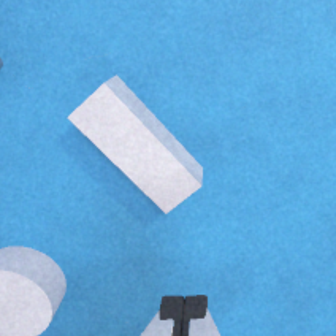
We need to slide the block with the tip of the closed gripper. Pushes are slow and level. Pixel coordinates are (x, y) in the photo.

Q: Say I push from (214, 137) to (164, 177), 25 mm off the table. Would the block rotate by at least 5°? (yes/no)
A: yes
